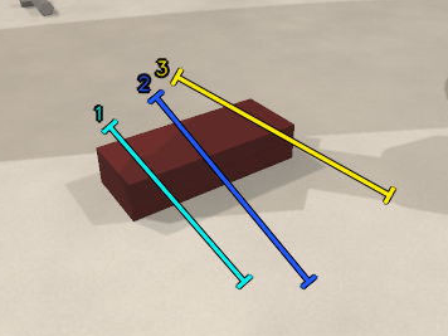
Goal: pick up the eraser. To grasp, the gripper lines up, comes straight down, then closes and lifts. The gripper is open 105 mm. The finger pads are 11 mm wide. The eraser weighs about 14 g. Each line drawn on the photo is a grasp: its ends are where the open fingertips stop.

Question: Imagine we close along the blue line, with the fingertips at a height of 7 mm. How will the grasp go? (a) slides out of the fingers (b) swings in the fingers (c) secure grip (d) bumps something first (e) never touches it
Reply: c
